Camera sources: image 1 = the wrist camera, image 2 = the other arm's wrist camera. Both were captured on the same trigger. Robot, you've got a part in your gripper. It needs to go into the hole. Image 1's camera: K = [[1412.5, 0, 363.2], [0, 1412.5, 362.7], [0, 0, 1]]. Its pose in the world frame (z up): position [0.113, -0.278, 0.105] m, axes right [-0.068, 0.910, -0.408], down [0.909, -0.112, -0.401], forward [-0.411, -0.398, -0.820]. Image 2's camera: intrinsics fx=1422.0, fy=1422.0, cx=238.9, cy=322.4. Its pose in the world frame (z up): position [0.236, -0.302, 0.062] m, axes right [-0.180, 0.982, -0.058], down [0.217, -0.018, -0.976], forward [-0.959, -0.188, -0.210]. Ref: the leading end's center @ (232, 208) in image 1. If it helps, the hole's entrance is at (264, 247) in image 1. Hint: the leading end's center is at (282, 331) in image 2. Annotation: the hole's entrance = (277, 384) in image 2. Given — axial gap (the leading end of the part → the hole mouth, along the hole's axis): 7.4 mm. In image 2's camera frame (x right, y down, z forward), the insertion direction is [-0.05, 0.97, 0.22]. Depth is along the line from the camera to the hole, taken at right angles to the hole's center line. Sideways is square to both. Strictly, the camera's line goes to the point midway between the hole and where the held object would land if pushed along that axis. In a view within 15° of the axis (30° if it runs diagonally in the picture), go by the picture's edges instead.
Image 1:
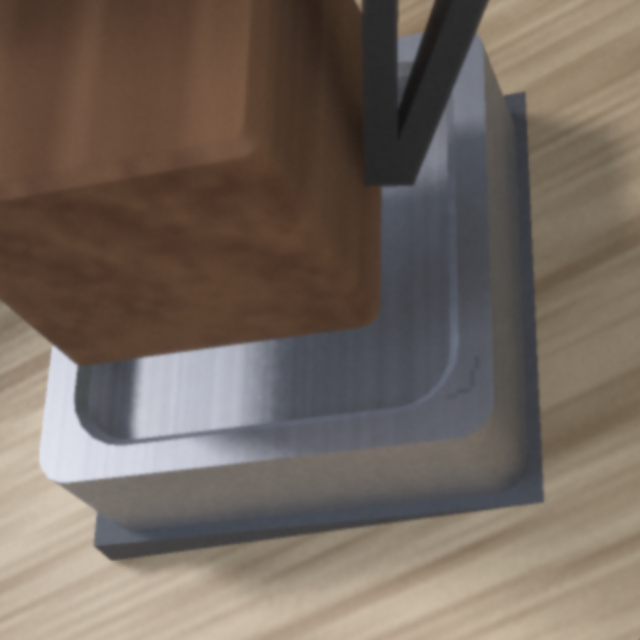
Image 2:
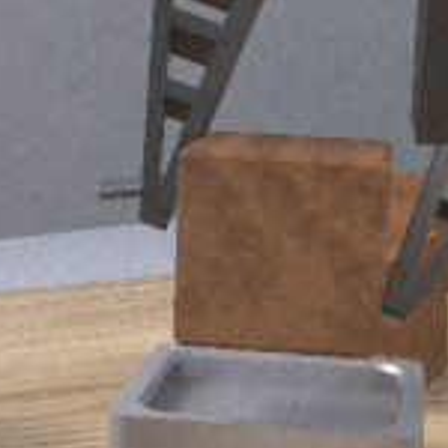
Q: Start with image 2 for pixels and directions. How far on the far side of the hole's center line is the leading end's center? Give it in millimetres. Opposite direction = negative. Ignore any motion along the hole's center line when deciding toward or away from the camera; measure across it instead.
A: -0.7

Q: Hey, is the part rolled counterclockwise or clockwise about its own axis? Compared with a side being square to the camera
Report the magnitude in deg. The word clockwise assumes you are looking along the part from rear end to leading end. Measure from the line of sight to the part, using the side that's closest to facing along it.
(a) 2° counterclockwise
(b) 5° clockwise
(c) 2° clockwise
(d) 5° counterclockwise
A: b

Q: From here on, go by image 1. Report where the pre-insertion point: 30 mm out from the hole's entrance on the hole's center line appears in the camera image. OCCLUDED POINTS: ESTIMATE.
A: (95, 26)

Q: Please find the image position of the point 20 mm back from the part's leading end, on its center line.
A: (116, 57)

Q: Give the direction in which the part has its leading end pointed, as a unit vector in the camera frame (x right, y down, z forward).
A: [0.31, 0.42, 0.85]

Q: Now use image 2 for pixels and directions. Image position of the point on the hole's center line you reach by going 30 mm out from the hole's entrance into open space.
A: (289, 159)

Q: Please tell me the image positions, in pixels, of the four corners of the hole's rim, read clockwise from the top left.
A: (179, 348), (398, 364), (395, 428), (138, 408)

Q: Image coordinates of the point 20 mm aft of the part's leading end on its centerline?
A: (290, 179)

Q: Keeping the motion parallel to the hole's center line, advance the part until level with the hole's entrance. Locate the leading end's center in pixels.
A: (279, 386)

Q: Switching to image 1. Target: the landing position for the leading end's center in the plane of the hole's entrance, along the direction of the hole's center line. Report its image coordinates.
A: (266, 253)
